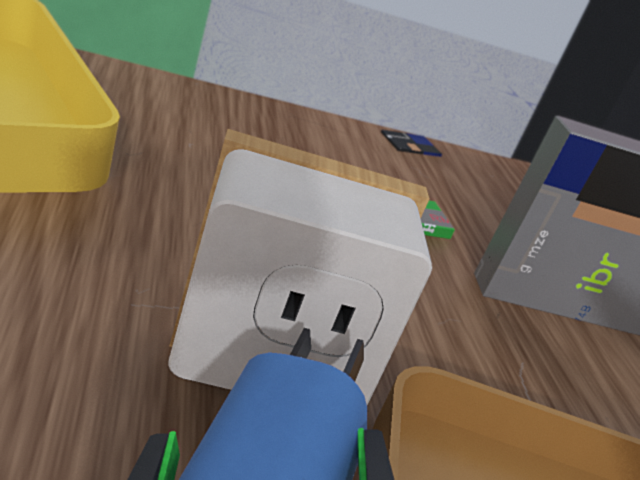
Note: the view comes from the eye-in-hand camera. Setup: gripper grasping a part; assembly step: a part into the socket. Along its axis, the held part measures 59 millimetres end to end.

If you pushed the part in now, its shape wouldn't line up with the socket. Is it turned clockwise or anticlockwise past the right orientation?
It's turned anticlockwise past it.

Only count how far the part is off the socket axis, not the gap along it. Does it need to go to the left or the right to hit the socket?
left

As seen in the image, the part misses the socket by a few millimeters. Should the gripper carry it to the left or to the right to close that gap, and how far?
To the left, 3.8 mm

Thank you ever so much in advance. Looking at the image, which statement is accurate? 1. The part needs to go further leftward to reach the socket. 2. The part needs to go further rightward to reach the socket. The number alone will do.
1

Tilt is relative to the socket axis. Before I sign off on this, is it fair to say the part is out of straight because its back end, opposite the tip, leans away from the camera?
Yes

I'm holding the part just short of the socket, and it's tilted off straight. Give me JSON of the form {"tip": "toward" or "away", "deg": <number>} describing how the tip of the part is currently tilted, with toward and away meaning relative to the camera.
{"tip": "toward", "deg": 5}

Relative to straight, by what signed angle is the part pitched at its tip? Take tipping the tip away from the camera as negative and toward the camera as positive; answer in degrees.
+5°

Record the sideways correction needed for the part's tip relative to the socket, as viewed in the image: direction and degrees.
Left, 19°

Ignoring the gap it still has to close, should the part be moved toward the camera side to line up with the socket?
Yes

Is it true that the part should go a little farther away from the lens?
No

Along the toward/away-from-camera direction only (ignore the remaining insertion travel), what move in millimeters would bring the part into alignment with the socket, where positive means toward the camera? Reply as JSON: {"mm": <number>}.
{"mm": 1.2}
